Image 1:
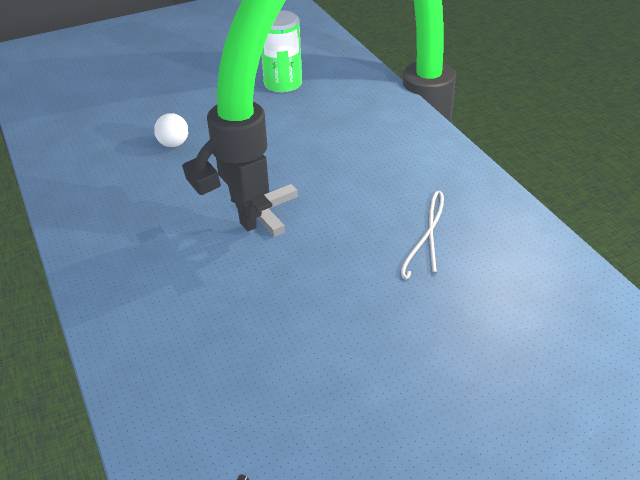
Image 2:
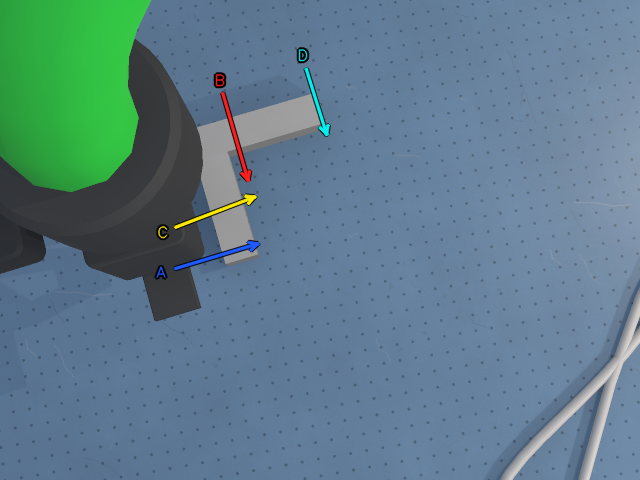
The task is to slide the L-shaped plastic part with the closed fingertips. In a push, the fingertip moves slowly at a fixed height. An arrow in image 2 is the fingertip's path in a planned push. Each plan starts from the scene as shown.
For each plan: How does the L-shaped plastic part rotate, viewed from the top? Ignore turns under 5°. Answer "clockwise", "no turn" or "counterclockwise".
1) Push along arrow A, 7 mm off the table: counterclockwise
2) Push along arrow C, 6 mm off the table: counterclockwise
